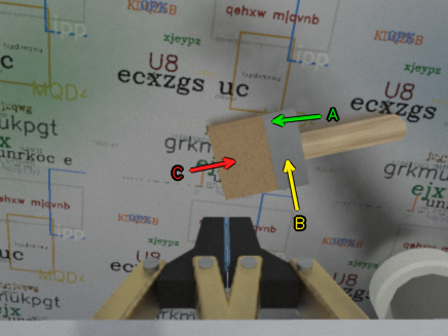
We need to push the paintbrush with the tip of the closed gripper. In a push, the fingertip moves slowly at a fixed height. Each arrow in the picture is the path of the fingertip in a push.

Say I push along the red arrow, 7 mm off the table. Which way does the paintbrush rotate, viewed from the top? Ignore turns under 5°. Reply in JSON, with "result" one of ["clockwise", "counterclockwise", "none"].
{"result": "none"}
